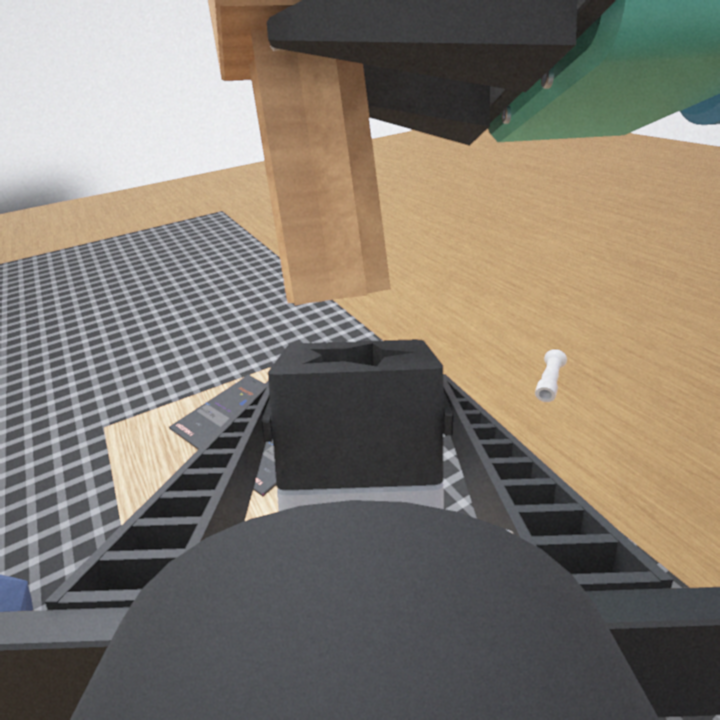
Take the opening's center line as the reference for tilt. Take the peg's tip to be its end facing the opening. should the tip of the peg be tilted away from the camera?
yes
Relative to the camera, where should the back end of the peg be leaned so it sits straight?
Toward the camera
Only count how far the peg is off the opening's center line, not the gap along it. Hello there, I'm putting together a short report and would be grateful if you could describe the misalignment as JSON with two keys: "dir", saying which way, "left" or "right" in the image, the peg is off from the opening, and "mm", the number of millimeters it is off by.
{"dir": "left", "mm": 5.0}
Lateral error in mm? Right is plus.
-5.0 mm
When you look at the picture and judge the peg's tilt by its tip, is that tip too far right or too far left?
The tip is too far right.
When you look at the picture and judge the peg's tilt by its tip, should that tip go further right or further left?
The tip should go further left.
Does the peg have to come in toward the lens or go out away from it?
in
